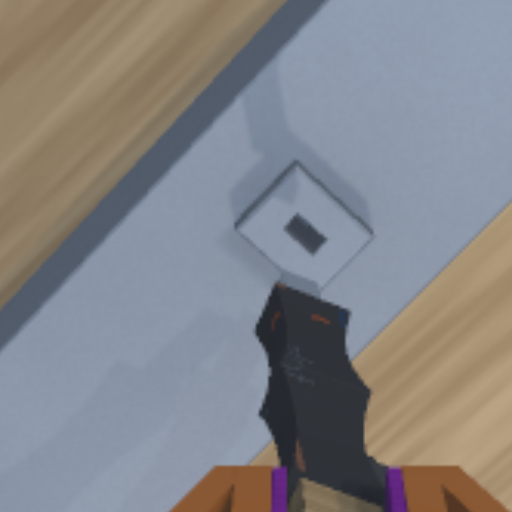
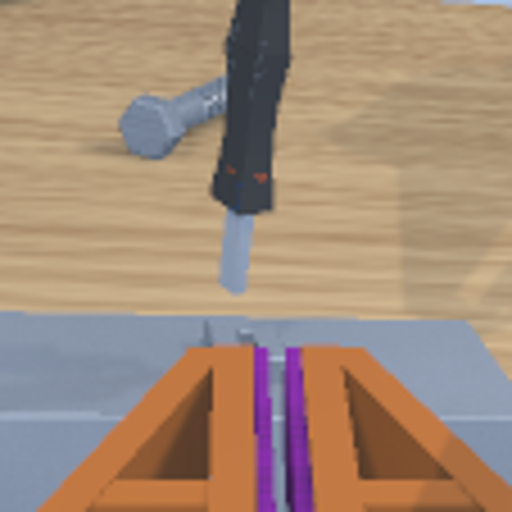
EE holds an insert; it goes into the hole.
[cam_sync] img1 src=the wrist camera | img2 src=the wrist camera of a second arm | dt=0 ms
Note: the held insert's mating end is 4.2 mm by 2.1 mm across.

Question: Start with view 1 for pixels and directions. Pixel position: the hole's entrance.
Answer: [305, 234]
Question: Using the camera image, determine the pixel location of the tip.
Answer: [296, 283]
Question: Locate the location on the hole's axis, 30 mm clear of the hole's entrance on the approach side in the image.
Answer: [317, 313]
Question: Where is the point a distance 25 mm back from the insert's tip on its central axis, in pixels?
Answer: [308, 360]
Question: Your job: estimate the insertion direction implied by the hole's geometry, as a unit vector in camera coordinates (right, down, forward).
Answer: [-0.04, -0.30, 0.95]
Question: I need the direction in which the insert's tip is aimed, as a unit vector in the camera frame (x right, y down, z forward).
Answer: [-0.04, -0.31, 0.95]
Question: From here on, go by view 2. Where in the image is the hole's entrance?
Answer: [246, 338]
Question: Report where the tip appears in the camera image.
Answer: [231, 288]
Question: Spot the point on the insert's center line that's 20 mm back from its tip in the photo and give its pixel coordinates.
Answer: [246, 157]
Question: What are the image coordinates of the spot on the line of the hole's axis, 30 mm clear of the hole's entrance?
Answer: [268, 145]
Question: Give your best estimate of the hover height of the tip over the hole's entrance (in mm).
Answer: 8.6
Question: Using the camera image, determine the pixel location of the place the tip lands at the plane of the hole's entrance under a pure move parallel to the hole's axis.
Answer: [225, 342]
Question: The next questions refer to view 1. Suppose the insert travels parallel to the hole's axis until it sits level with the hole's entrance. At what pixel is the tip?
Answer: [294, 262]
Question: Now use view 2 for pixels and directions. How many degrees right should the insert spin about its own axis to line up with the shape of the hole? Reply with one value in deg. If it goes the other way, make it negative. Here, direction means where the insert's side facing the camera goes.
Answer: -21
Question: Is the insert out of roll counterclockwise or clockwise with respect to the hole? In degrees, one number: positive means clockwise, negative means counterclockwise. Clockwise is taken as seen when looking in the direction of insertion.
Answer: -21
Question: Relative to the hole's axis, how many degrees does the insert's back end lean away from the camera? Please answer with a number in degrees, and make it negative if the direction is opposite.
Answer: -1
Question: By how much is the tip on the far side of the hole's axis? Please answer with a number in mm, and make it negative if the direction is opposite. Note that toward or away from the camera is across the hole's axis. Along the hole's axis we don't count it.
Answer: -2.1
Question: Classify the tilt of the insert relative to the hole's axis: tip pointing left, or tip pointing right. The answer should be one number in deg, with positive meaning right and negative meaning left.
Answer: 0
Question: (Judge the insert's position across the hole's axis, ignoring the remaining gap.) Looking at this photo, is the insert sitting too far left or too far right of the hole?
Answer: It's sitting too far left.
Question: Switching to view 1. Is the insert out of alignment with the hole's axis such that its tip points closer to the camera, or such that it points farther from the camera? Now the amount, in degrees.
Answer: 1° closer
